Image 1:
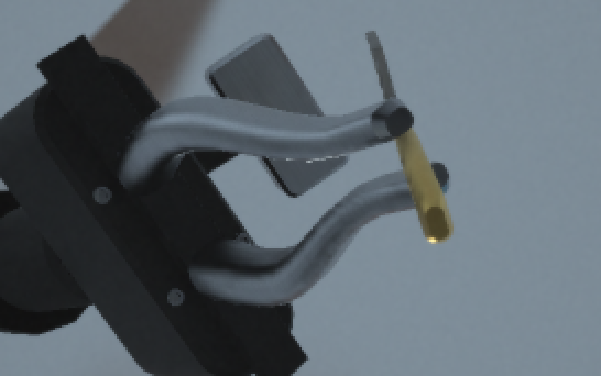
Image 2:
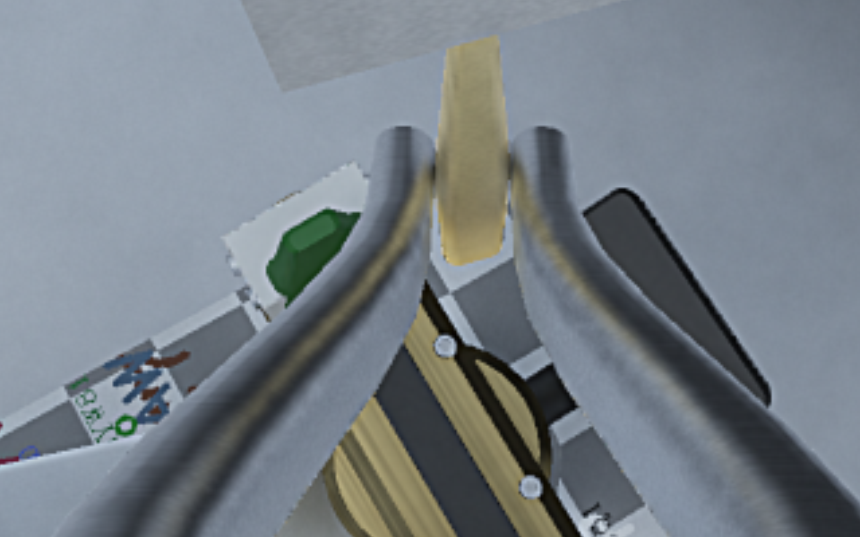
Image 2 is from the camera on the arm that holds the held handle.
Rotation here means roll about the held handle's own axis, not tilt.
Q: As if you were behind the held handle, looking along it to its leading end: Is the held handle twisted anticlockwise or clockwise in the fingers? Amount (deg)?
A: Anticlockwise, 16°
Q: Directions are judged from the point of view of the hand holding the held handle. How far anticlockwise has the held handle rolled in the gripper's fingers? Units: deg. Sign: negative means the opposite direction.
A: 16
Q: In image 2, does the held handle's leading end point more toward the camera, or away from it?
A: Away
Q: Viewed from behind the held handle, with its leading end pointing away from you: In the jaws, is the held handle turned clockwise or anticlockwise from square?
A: Anticlockwise
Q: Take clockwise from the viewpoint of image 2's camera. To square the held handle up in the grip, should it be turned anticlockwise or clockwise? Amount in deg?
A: Clockwise, 16°
